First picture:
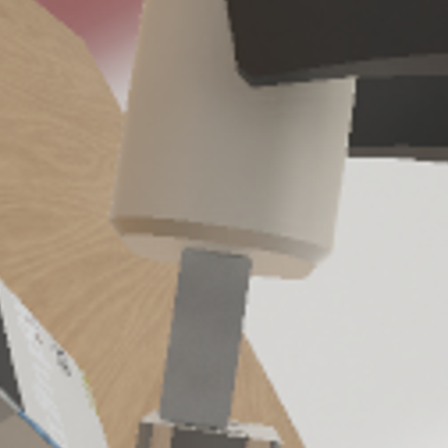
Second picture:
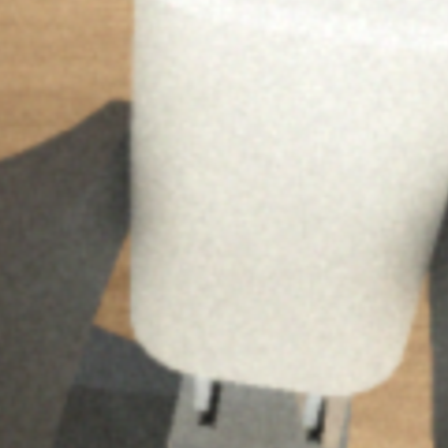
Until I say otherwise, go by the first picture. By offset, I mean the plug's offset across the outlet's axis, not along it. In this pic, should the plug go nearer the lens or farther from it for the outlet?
Farther
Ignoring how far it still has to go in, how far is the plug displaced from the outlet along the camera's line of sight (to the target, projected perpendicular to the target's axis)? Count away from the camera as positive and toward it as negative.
-0.9 mm
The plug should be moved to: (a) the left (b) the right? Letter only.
b
